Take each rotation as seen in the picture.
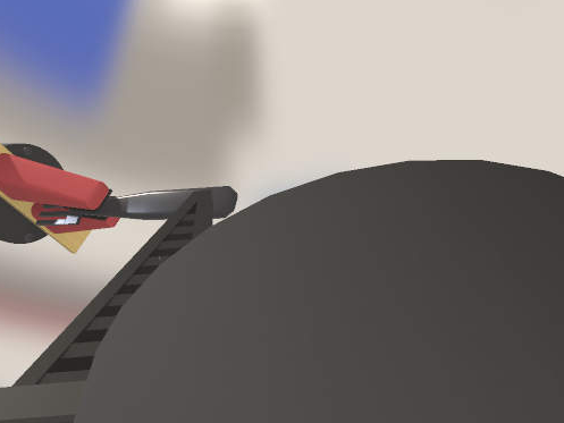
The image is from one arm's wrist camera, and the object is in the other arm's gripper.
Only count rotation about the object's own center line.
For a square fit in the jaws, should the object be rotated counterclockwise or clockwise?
Clockwise
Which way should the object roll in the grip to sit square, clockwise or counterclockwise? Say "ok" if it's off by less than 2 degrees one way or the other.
Clockwise
